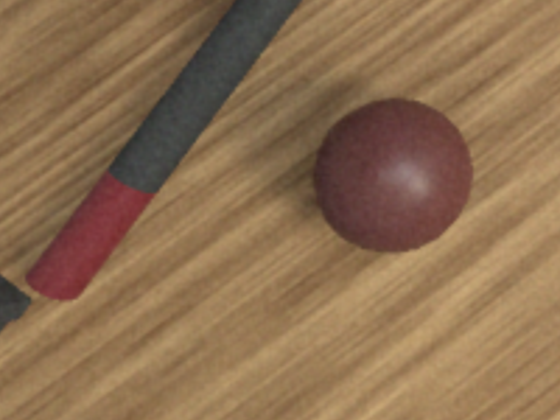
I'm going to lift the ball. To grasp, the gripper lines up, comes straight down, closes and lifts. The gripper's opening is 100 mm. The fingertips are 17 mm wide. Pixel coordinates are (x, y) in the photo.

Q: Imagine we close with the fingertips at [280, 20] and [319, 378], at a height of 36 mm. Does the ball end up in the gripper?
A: No.
